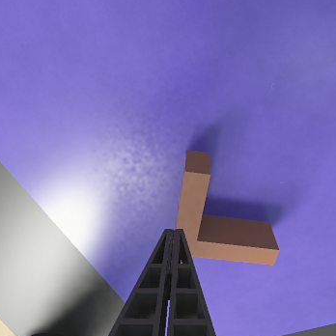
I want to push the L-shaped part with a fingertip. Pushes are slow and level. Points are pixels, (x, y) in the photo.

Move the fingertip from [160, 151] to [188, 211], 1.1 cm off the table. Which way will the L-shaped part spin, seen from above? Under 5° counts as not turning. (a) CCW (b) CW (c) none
c
